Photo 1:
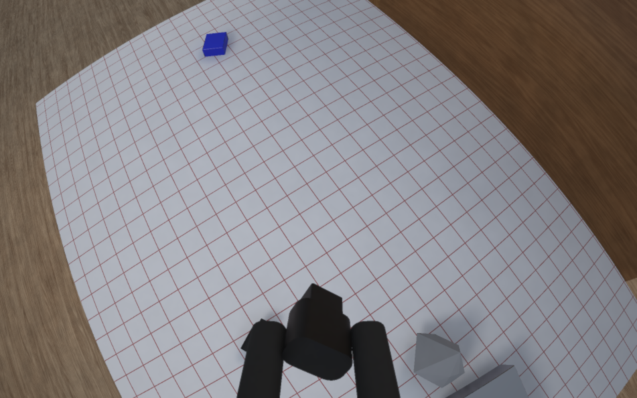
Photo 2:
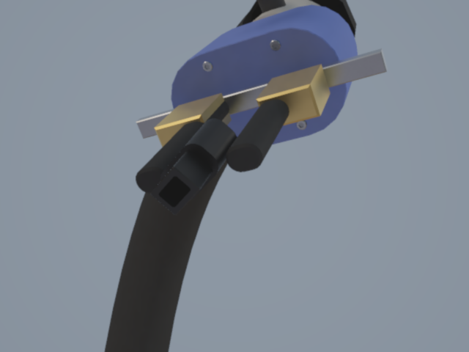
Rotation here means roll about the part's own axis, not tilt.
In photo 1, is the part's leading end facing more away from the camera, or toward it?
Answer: Away

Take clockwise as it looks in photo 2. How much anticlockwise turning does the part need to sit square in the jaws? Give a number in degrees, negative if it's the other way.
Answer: -31

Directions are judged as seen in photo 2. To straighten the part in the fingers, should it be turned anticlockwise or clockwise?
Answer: Clockwise

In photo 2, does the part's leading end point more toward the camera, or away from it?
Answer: Toward

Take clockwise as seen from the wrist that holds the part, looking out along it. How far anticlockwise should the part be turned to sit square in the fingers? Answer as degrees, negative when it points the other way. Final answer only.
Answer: 31

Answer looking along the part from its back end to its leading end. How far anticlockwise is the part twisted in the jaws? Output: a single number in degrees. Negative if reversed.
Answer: -31
